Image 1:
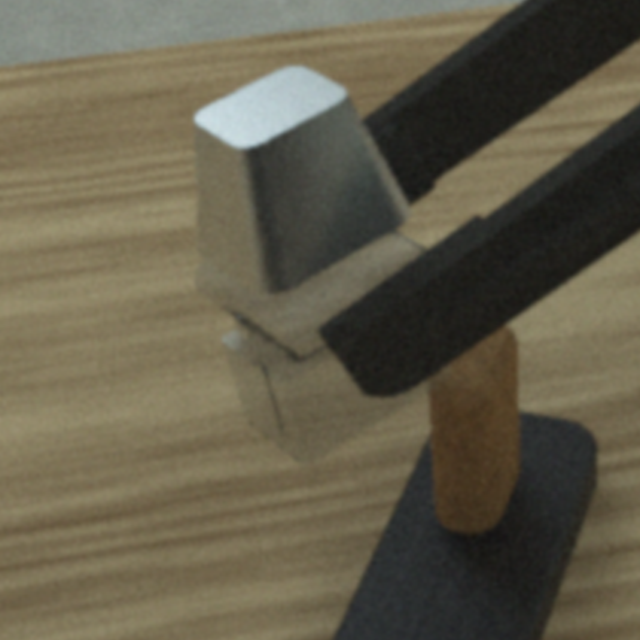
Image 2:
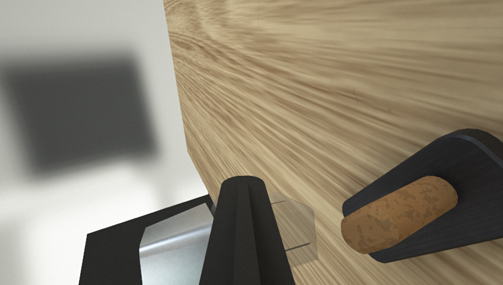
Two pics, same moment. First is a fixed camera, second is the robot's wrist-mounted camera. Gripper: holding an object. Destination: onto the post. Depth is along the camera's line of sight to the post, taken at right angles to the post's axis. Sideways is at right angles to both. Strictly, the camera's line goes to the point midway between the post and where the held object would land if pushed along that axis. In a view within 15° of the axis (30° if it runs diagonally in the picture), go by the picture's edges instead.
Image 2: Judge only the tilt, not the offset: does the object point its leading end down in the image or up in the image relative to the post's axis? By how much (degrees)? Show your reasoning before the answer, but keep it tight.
Leading end at (294, 220)
50 mm back along its center line: (164, 254)
If it were straight, that would be at (168, 277)
The difference has a component of 23.5 px up in the image
At about 3.28 px/mm, that's 23.5 / 3.28 = 7.2 mm
Its back end leans asin(7.2 / 50) = 8° that way, so its leading end points down in the image
Final answer: 8° down
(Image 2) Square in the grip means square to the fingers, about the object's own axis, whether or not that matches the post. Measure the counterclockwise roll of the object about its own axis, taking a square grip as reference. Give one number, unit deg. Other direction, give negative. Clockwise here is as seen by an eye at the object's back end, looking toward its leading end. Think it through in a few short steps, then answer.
Across its leading end, its midline runs from (292, 198) to (296, 243)
Square in the fingers, that would run from (294, 200) to (294, 240)
So it's rolled about 14° counterclockwise
Final answer: 14
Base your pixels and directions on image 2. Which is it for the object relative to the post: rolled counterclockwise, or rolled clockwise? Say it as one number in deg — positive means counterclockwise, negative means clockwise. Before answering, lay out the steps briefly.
Across its leading end, its midline runs from (292, 198) to (296, 243)
Matched to the post, that would run from (286, 199) to (303, 244)
So it's rolled about 35° clockwise
Final answer: -35
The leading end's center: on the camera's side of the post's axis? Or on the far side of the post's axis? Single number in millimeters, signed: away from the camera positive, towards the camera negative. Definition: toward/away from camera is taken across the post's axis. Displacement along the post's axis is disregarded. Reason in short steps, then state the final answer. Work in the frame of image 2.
Image 2: leading end at (294, 220), post at (361, 233)
Image 1: leading end at (349, 398), post at (472, 352)
Let g be the gap along the axis, d the offset away from image 2's camera, and s the offset downward in image 2
s ≈ -12.7 mm
In image 2 it looks 19.2 mm out along the axis: 0.78 g + 0.63 d + 0.06 s = 19.2
In image 1 it looks -6.7 mm out along the axis: 0.77 g - 0.6 d - 0.23 s = -6.7
Solving: g = 6.2 mm, d = 24.0 mm
Final answer: 24.0
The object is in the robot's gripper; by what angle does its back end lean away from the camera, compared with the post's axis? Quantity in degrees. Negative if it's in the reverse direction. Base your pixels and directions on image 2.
1
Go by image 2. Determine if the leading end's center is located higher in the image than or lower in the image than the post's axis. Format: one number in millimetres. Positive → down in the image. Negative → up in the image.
-12.7
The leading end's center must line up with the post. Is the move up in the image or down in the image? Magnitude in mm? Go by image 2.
12.7 mm down
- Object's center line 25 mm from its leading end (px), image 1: (316, 275)
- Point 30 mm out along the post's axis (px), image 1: (467, 211)
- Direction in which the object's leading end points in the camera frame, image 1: [0.15, 0.81, 0.57]
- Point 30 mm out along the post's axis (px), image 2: (279, 278)
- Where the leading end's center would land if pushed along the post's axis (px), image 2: (306, 215)
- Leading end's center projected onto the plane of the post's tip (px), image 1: (351, 427)
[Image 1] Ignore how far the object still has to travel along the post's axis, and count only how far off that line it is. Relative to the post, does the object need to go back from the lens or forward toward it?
Back from the lens, 17.2 mm.
